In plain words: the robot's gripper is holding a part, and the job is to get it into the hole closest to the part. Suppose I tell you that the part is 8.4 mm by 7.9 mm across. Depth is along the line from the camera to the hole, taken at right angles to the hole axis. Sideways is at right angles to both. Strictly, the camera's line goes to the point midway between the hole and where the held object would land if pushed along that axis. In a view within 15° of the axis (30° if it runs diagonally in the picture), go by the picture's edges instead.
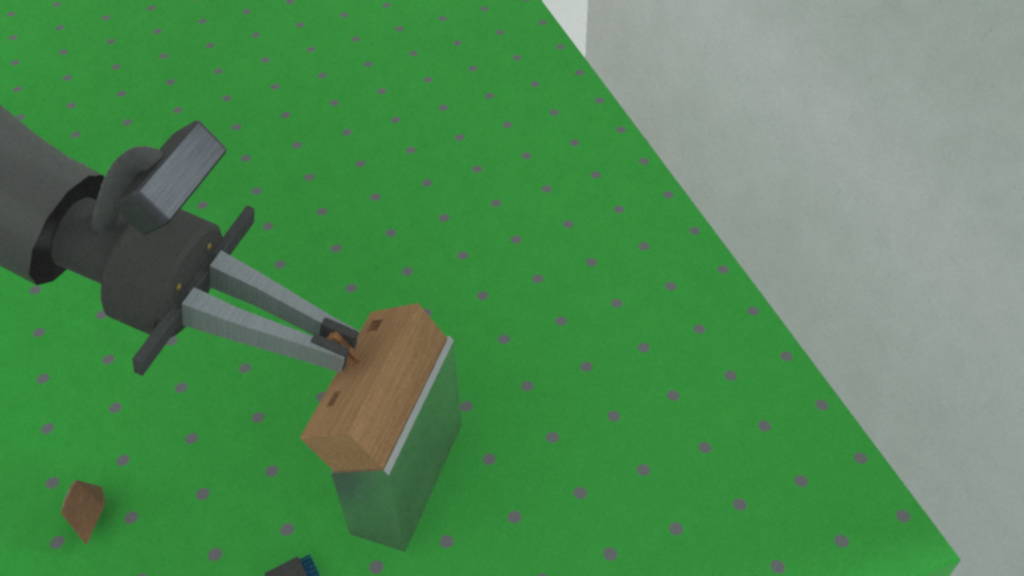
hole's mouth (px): x=354, y=361
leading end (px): x=355, y=361
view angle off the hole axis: 61°
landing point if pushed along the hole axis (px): x=357, y=363

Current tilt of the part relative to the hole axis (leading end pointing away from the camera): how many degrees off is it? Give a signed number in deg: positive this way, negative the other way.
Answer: 1

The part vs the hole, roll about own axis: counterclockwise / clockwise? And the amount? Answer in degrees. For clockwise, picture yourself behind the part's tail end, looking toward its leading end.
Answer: Hard to tell from this view: somewhere between 4° clockwise and 30° counterclockwise. A closer look or another angle would help.

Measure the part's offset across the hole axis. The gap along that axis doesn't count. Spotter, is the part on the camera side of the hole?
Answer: Yes

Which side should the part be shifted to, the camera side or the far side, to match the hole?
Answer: The far side, 4 mm.

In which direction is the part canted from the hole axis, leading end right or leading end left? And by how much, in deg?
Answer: right, 2°
